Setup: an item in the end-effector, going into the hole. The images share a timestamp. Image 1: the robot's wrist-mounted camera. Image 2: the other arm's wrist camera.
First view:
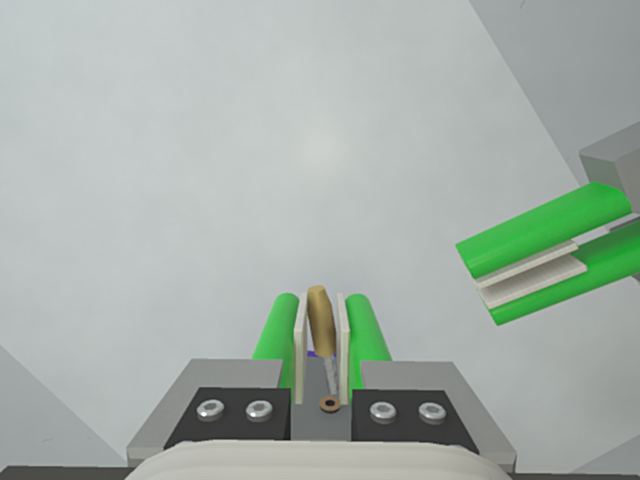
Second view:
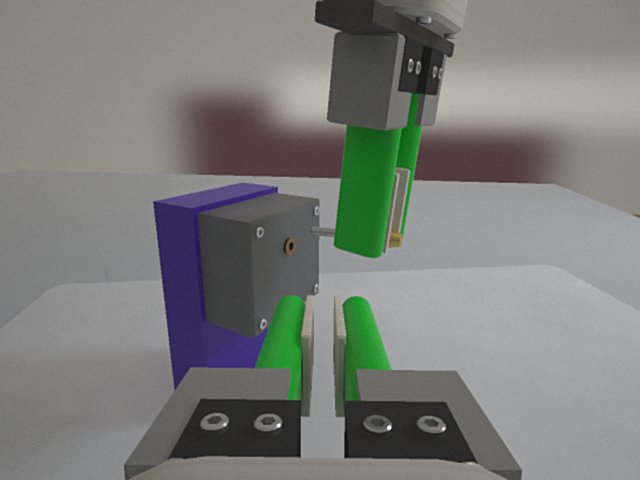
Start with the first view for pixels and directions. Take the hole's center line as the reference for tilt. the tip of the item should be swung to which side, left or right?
left
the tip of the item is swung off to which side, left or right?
right
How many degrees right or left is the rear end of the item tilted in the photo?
9° left.
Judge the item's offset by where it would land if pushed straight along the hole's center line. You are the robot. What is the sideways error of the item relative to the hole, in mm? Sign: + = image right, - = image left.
+1.4 mm
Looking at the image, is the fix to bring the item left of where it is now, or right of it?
The fix is to bring it left.
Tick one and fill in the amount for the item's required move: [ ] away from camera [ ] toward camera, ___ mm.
Away from camera, 10.2 mm
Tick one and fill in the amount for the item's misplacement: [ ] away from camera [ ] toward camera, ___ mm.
Toward camera, 10.2 mm
